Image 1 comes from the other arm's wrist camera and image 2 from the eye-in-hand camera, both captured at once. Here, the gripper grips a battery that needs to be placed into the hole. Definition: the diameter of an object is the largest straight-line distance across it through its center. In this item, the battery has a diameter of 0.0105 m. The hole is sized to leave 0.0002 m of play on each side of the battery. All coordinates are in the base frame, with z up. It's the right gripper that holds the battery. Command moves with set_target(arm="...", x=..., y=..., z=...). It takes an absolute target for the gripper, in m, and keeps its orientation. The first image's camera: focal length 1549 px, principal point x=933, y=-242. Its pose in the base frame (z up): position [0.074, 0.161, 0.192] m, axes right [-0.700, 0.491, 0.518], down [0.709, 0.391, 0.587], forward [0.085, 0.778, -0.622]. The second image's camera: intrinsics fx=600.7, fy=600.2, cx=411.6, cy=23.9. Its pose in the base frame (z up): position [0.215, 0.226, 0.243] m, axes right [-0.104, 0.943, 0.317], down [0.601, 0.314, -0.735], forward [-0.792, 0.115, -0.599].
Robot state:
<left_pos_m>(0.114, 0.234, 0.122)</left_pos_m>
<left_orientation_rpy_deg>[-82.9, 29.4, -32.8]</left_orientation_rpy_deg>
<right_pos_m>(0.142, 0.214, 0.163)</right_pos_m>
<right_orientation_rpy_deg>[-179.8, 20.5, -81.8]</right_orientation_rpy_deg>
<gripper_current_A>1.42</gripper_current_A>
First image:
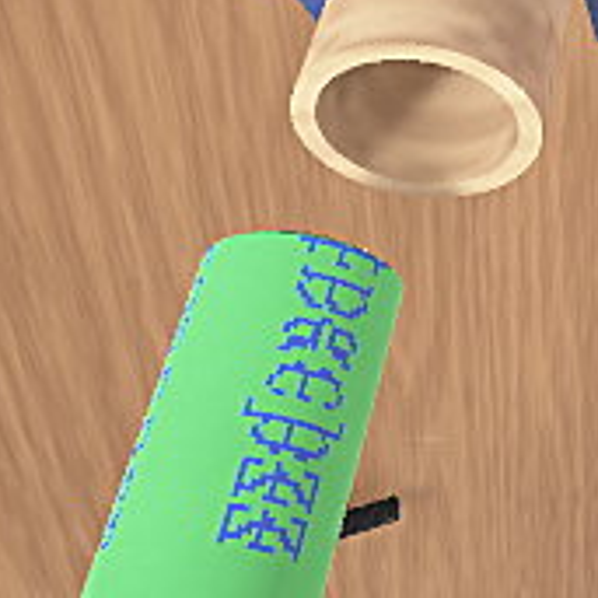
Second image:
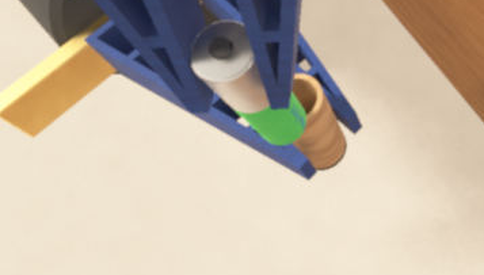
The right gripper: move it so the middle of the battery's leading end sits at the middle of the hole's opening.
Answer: set_target(arm="right", x=0.133, y=0.214, z=0.161)
